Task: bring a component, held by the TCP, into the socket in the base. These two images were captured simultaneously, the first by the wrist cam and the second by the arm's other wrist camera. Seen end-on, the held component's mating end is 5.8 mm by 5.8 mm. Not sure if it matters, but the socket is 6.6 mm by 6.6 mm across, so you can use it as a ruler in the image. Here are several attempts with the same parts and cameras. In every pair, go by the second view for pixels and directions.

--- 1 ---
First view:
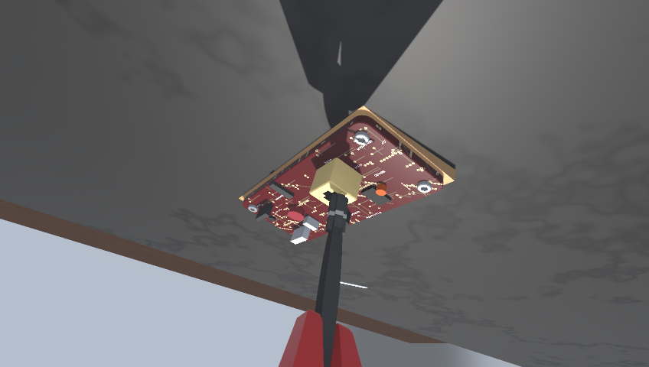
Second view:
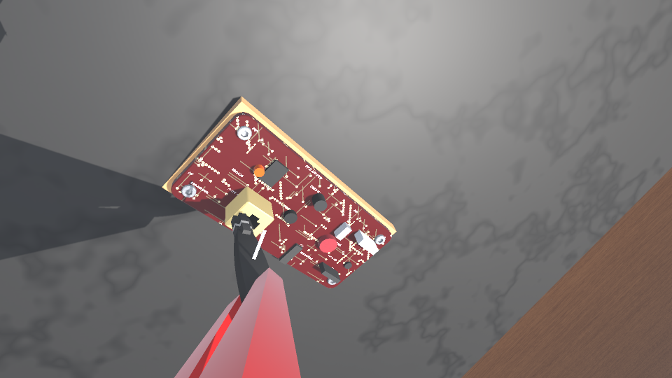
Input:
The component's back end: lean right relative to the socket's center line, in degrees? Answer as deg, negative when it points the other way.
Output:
6
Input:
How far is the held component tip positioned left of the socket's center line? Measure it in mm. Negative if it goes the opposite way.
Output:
3
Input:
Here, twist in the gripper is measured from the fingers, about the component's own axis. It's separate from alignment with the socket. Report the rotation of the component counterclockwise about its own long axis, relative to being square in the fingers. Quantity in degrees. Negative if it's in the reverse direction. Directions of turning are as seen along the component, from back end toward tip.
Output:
22

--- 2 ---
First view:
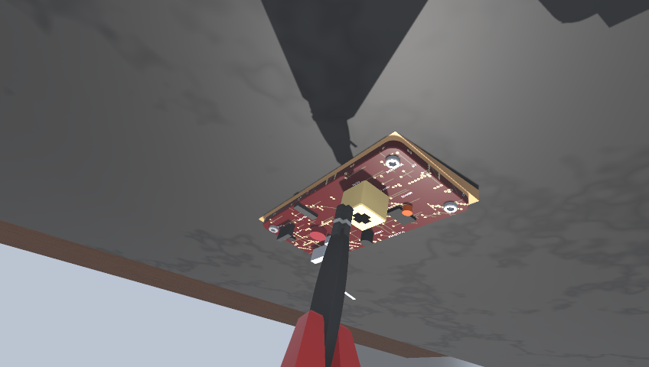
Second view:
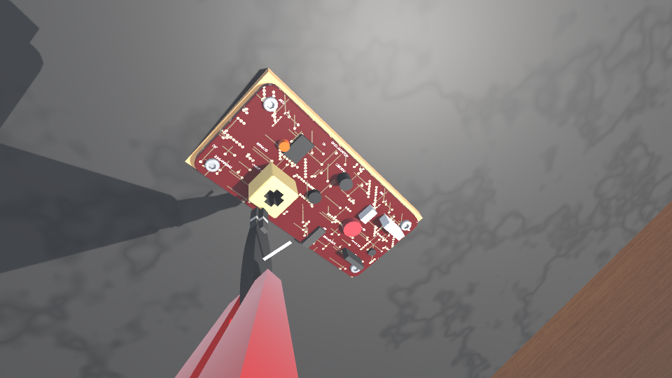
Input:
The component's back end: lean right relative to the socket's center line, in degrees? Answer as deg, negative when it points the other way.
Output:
-2
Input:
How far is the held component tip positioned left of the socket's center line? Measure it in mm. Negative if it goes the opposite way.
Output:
5
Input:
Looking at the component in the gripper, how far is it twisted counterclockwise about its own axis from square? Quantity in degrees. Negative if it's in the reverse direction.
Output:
-10

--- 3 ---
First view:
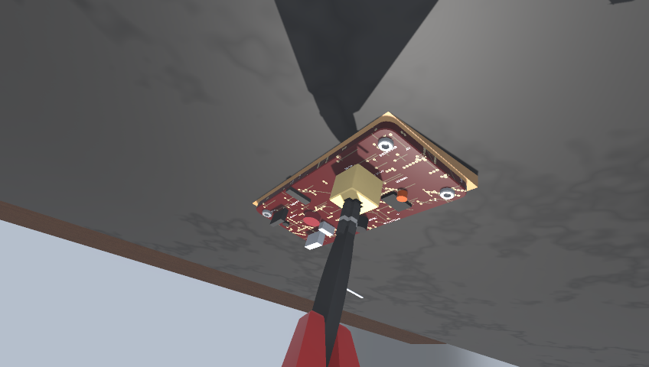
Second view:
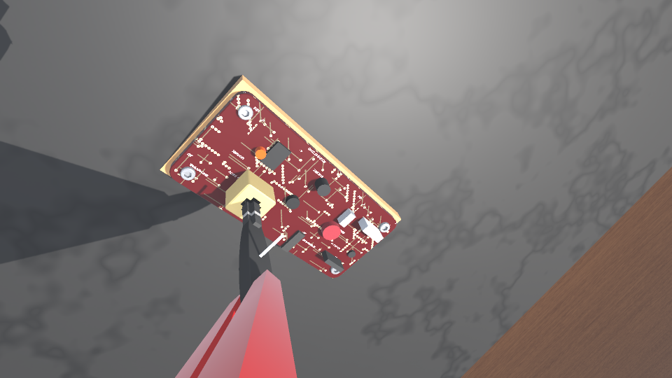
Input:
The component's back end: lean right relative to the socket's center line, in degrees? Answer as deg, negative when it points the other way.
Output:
0
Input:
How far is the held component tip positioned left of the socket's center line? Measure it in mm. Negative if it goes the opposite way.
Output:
0
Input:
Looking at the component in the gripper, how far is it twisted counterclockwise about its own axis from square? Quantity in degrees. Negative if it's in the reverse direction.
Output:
0

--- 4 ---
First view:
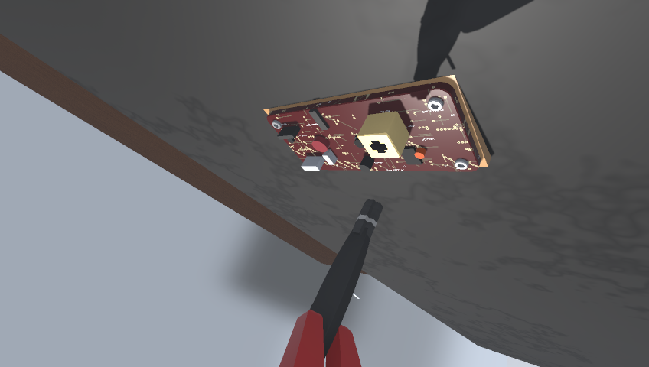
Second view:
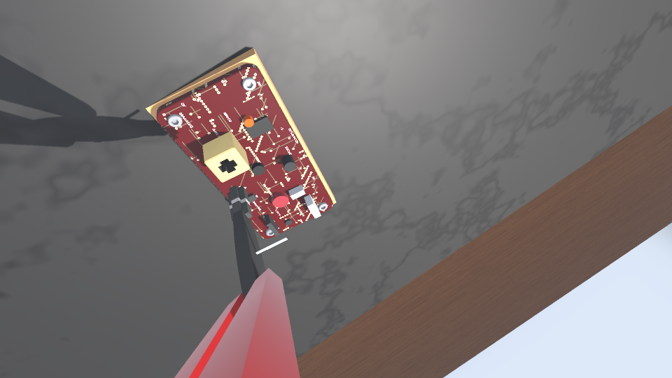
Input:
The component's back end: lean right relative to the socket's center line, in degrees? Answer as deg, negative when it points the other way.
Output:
0
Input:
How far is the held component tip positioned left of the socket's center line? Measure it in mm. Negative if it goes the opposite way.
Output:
-1
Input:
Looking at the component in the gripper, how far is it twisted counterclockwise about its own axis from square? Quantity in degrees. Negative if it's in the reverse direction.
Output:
-19
